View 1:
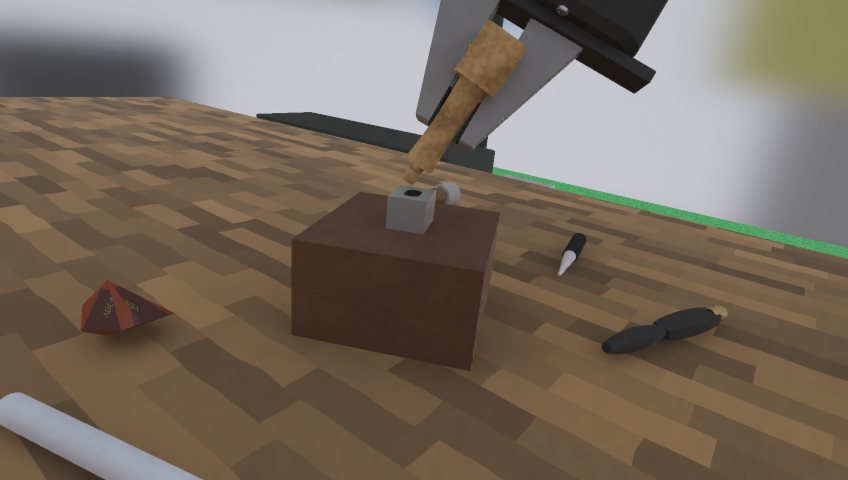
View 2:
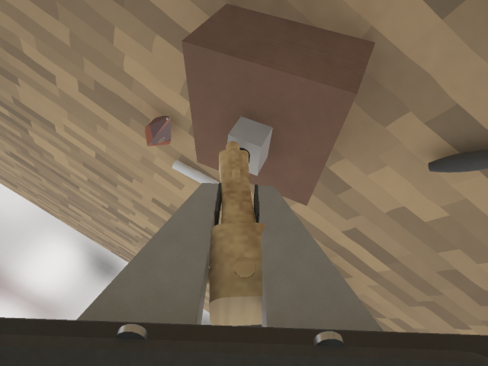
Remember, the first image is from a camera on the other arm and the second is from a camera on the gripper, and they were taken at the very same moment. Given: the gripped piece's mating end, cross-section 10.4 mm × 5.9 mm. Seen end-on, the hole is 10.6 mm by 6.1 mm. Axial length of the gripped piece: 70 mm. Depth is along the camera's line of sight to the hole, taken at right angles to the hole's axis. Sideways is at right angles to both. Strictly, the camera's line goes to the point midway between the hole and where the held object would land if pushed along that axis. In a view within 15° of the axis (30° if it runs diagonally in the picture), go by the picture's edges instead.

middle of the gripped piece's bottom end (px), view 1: (408, 180)
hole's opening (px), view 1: (413, 193)
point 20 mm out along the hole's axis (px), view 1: (417, 145)
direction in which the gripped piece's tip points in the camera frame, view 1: [-0.57, 0.79, 0.23]
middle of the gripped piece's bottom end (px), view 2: (232, 150)
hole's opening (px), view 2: (243, 156)
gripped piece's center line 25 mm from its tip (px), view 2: (235, 190)
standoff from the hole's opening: 3.6 mm
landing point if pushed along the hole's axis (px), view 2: (235, 144)
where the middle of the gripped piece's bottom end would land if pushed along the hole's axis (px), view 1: (407, 188)
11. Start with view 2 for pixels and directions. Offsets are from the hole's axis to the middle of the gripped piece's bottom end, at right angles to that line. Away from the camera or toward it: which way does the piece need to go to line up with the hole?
away
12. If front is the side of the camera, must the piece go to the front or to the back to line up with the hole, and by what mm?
To the back, 4.3 mm.
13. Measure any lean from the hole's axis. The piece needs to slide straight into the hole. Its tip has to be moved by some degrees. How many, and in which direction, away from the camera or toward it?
19 degrees, toward the camera.
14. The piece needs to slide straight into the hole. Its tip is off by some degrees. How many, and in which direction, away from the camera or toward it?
19 degrees, away from the camera.
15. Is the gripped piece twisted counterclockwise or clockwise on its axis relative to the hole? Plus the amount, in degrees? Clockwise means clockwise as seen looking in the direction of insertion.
1° counterclockwise
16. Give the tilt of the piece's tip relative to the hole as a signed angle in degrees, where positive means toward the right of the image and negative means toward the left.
-23°
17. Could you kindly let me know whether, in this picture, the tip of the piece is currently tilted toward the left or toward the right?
The tip is tilted toward the left.
